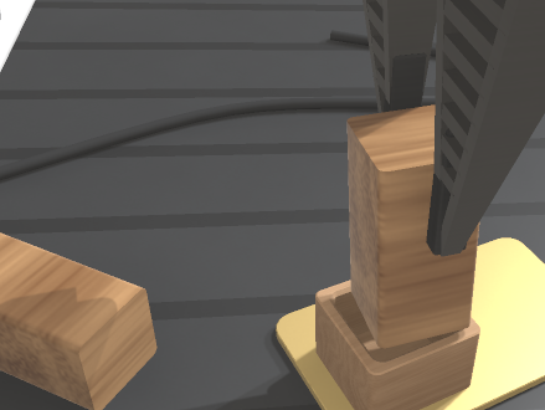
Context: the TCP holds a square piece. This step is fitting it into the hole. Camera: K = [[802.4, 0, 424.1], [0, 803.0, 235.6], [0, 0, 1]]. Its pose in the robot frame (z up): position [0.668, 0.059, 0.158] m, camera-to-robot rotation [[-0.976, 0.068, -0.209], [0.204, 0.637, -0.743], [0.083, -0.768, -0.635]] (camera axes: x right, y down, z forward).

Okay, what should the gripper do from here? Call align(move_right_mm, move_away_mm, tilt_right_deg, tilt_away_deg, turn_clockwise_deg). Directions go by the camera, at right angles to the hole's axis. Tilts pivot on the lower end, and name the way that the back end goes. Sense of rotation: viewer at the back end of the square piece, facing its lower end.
align(-2.8, -0.7, 3, -3, -11)

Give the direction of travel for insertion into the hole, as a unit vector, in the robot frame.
[0.00, 0.00, -1.00]

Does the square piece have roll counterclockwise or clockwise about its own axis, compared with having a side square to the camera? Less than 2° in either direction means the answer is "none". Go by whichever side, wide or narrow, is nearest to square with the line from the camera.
counterclockwise

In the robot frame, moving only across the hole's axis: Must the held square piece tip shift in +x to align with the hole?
yes

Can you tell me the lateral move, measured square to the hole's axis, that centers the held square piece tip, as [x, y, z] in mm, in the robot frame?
[2.9, 0.0, 0.0]
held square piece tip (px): (409, 306)
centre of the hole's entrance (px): (397, 311)
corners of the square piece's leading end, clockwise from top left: (349, 287), (435, 268), (472, 326), (379, 349)
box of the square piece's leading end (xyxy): [349, 268, 472, 349]
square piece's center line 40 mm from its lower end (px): (414, 162)
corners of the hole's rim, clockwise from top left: (330, 296), (413, 266), (465, 326), (378, 361)
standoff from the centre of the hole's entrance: 1.2 mm
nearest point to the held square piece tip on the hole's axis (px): (397, 307)
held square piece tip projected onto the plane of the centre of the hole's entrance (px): (409, 310)
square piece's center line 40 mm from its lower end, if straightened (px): (423, 168)
